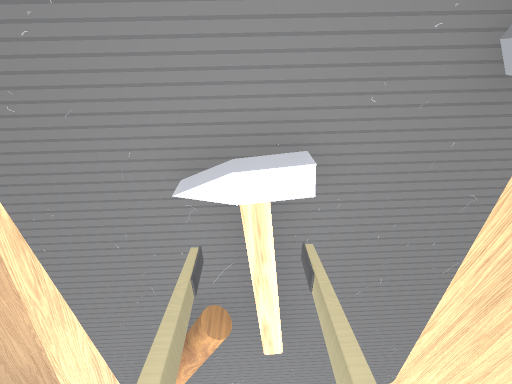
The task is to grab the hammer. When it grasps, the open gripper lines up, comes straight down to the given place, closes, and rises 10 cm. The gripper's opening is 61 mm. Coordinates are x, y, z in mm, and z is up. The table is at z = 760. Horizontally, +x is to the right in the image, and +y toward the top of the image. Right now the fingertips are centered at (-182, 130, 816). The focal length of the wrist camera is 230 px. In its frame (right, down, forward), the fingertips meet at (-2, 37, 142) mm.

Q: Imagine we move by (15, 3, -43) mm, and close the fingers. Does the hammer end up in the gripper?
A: Yes

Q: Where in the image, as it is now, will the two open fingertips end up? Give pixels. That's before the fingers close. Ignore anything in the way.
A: (231, 210) and (310, 208)

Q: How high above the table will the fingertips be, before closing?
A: 13 mm
